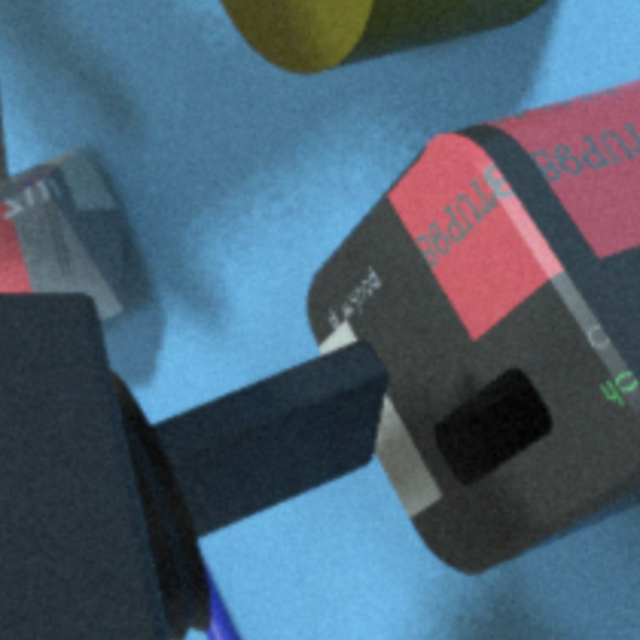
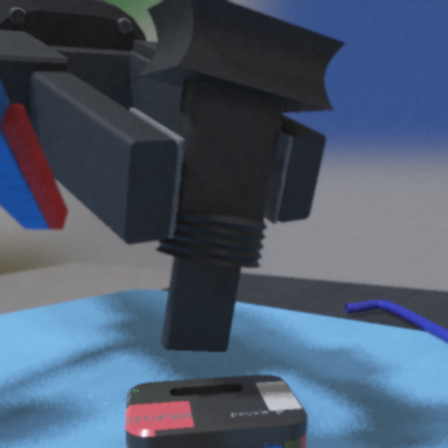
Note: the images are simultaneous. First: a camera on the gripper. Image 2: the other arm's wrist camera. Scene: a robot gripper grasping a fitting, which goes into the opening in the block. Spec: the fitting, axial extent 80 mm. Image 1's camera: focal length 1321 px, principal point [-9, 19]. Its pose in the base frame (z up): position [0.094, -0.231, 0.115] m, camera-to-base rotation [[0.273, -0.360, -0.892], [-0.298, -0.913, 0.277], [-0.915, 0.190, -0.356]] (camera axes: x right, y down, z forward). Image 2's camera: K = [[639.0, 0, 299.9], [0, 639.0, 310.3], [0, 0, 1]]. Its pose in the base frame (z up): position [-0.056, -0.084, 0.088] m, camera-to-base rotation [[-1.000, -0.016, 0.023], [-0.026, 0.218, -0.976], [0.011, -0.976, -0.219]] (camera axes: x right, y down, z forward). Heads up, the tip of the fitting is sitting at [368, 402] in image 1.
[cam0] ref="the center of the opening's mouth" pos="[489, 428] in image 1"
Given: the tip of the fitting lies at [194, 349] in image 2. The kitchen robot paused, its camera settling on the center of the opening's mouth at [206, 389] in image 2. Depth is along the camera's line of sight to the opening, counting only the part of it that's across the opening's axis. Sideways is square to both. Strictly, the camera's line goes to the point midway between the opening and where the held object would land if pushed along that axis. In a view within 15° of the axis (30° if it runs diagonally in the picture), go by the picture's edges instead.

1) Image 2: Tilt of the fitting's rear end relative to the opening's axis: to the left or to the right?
right
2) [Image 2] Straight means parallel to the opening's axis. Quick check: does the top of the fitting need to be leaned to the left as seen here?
Yes.
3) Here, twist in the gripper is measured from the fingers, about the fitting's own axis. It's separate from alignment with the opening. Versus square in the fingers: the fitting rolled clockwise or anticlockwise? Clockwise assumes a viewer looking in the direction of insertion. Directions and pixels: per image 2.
clockwise
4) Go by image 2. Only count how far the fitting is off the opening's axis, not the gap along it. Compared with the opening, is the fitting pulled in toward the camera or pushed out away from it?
Pulled in
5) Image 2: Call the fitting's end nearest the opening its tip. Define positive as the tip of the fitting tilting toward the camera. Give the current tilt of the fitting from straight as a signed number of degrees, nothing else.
2
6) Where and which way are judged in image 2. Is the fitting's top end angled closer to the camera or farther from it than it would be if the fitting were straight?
It's angled farther from the camera.
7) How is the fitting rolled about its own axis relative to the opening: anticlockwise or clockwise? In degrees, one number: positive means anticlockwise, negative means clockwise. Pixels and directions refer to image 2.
17
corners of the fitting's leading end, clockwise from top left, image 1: [364, 336], [390, 371], [371, 464], [348, 430]
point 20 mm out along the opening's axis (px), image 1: [326, 491]
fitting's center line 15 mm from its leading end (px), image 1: [232, 459]
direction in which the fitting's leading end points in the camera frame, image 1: [0.93, -0.30, 0.22]
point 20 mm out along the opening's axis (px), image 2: [205, 318]
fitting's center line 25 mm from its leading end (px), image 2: [209, 253]
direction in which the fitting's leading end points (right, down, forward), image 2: [-0.18, 0.97, 0.16]
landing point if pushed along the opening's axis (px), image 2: [195, 398]
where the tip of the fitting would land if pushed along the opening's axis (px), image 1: [474, 364]
